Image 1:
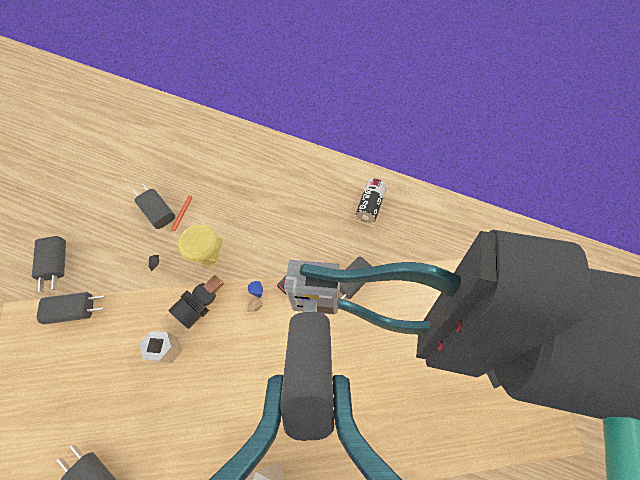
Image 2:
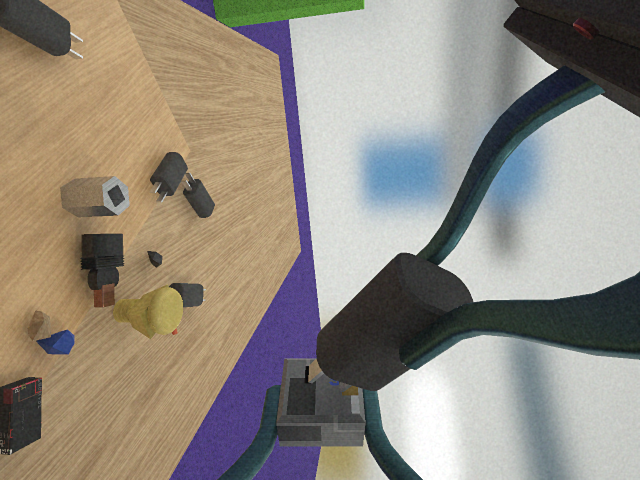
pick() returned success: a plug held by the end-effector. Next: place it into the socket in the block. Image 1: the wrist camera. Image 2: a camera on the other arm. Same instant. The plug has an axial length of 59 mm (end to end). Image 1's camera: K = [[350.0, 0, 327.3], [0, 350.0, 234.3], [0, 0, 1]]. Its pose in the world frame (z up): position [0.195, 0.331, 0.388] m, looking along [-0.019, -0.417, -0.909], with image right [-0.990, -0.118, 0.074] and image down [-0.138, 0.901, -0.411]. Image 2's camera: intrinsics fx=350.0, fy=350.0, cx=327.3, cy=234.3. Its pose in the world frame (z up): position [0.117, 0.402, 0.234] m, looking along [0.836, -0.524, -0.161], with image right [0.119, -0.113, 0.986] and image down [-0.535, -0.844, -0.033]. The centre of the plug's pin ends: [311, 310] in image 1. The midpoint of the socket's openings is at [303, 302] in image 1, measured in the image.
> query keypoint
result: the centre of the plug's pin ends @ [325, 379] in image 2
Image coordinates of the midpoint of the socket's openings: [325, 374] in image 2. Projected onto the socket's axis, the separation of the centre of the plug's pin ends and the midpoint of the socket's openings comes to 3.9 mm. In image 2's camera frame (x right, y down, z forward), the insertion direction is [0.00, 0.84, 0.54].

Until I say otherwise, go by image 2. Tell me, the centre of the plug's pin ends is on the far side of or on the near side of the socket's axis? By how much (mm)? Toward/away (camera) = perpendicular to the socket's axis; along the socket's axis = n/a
4.7 mm to the near side
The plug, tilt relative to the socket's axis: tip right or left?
Left
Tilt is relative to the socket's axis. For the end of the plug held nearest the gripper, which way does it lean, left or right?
right
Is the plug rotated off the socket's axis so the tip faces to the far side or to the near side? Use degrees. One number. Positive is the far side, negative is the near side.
+9
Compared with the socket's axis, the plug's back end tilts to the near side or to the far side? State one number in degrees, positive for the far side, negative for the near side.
-9
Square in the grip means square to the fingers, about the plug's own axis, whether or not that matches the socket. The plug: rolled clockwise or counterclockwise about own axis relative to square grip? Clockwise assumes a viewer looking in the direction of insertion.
Counterclockwise
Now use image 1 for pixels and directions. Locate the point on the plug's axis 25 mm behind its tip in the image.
[310, 347]
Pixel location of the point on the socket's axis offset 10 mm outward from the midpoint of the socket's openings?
[300, 321]
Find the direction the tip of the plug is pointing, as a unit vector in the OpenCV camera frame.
[-0.02, -0.47, 0.88]
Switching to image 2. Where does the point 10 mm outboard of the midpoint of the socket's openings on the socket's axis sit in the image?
[325, 357]
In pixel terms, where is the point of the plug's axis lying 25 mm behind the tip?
[365, 346]
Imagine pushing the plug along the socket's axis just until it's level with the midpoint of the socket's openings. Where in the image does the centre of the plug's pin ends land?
[325, 385]
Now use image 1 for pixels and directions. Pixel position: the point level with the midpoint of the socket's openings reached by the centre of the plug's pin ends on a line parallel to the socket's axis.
[312, 303]
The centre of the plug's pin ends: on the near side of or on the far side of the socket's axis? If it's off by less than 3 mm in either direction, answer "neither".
neither
